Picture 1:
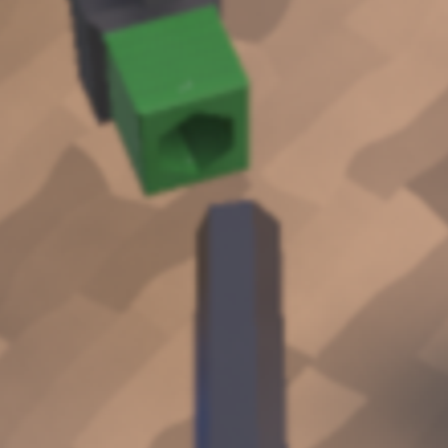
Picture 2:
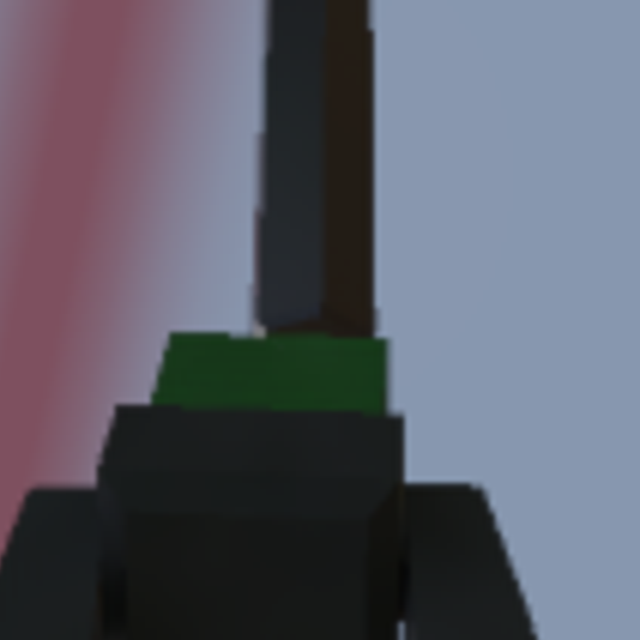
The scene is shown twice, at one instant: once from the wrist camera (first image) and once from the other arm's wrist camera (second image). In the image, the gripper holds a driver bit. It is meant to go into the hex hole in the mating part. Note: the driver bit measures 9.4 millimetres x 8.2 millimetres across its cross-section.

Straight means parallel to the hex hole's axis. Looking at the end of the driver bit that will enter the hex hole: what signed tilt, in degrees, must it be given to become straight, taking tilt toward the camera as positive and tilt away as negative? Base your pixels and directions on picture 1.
8°

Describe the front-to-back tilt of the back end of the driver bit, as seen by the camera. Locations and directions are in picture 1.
Leaning toward the camera

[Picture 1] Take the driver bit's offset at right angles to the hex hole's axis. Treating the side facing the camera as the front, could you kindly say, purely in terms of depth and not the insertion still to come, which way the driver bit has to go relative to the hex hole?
Toward the front

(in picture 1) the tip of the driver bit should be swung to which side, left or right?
left

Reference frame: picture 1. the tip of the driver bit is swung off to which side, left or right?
right

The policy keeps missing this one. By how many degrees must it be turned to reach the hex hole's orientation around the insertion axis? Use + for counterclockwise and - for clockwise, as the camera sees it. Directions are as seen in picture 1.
21°

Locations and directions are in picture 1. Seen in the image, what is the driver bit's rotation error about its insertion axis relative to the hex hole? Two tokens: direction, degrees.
clockwise 21
